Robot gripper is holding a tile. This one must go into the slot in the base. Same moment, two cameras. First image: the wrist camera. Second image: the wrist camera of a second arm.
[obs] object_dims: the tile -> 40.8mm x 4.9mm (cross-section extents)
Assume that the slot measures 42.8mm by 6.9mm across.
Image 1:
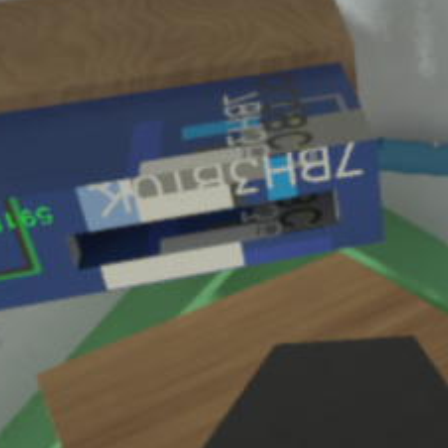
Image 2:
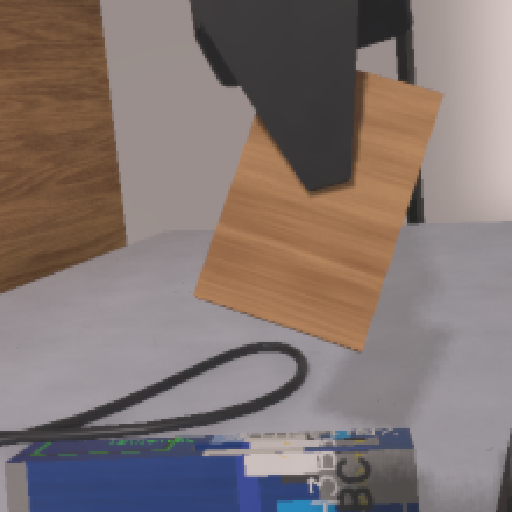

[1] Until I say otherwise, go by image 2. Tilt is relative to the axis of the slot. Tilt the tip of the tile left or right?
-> Right
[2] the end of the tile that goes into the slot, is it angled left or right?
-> left
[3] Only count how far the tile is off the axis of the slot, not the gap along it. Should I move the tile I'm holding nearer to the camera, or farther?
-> I should move it nearer.
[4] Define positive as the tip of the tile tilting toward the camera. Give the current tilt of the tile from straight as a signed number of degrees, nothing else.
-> 10
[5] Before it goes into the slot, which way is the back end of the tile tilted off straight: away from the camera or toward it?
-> The back end is tilted 10° away from the camera.
